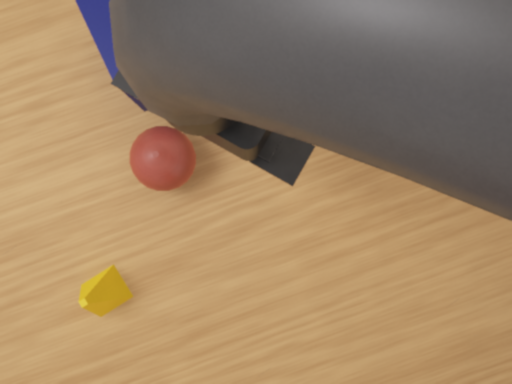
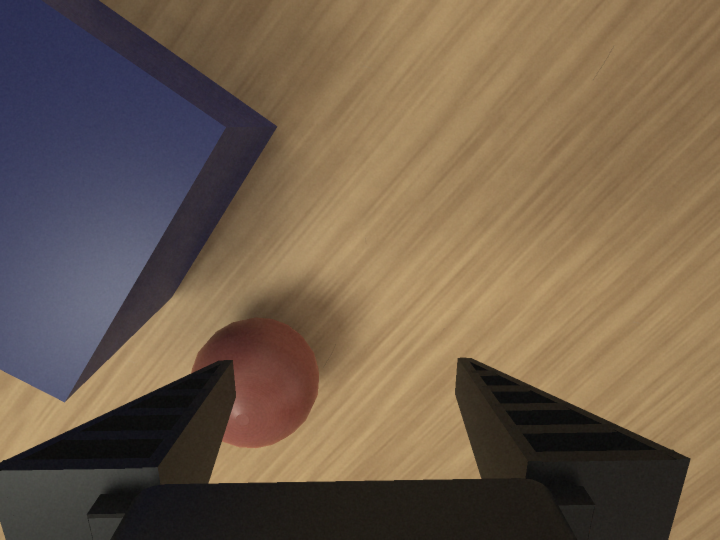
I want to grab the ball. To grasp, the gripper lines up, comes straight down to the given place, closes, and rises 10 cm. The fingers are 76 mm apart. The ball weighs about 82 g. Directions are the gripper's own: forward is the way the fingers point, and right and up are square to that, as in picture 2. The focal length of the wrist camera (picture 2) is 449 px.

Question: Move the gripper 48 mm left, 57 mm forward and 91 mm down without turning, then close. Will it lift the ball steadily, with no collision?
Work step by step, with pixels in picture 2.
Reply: Open fingertips: [181, 474] and [328, 471]
Their height above the table: 42 mm
Way in: clear.
Between the pads: nothing. They close 12 mm to the side of it.
Answer: No
